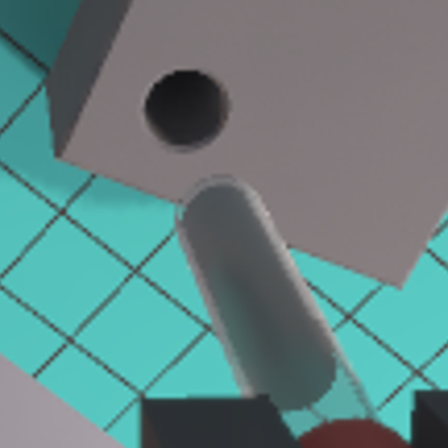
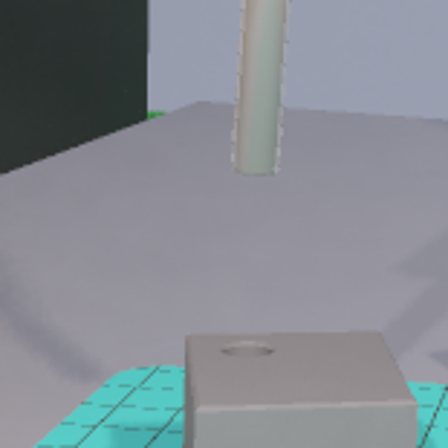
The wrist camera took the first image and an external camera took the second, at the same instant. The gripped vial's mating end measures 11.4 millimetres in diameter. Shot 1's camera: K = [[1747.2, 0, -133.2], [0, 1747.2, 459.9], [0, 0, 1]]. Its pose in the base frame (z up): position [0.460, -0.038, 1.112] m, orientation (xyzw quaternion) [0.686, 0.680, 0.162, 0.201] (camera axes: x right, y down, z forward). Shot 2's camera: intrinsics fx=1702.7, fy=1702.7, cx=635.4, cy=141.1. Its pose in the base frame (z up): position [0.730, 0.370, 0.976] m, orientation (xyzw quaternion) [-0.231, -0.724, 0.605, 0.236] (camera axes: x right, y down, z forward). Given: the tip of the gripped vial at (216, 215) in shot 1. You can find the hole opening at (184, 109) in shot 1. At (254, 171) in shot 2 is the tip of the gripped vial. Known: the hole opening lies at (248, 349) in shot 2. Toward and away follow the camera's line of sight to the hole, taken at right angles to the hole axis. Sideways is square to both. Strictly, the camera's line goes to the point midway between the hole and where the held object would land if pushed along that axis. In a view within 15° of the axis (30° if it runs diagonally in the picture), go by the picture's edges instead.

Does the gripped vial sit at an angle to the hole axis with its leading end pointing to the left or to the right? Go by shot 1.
left

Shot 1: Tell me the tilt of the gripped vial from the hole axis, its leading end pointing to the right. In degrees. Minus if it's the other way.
-3
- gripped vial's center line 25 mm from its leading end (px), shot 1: (253, 291)
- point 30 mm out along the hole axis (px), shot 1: (207, 180)
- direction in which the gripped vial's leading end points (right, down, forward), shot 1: [0.01, -0.48, 0.88]
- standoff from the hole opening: 44.7 mm
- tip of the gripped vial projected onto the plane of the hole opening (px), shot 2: (249, 348)
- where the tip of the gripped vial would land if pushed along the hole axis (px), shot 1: (180, 105)

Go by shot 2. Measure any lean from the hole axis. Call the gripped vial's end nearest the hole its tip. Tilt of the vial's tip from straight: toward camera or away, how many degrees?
Away, 2°

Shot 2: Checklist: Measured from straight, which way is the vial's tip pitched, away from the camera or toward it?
The tip is pitched 2° away from the camera.
